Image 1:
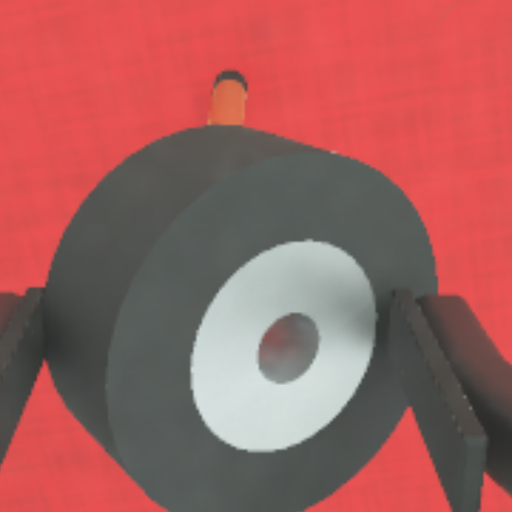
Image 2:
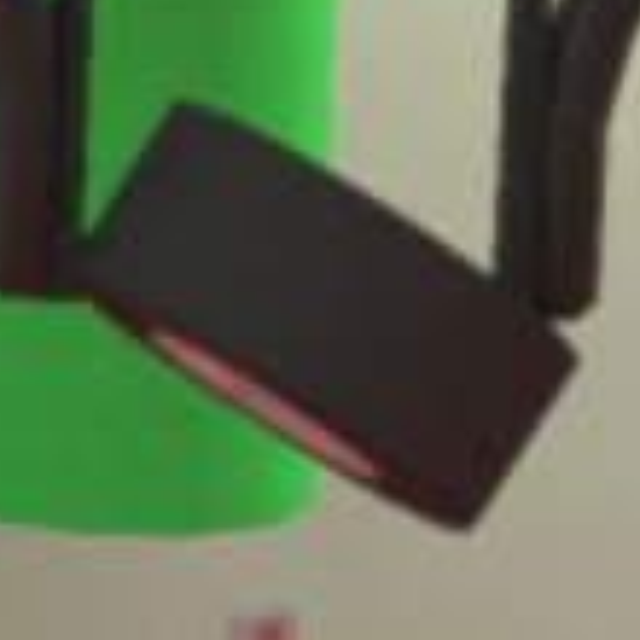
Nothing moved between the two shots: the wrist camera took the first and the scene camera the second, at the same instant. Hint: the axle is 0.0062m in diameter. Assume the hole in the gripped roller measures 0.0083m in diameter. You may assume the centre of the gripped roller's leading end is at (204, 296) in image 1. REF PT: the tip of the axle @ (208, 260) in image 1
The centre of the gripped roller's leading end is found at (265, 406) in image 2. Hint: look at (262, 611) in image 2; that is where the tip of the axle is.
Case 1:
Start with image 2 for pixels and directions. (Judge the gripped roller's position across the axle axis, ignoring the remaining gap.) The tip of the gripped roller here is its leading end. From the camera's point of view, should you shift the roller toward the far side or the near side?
The near side

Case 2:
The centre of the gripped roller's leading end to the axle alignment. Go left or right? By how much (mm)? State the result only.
0.4 mm right

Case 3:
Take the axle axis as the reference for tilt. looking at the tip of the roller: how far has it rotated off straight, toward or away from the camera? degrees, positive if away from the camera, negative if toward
-16.8°

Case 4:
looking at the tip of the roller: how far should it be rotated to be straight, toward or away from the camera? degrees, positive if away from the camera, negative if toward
+16.8°
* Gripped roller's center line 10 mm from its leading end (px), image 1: (246, 322)
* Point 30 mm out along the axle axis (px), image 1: (193, 377)
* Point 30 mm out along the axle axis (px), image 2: (275, 284)
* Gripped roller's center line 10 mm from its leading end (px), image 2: (324, 314)
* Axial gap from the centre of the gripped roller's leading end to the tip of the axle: 18.1 mm
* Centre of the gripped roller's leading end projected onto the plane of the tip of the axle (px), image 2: (258, 600)
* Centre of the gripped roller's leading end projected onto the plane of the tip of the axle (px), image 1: (212, 234)

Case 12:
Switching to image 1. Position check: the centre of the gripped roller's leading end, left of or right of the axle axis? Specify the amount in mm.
0.1 mm right
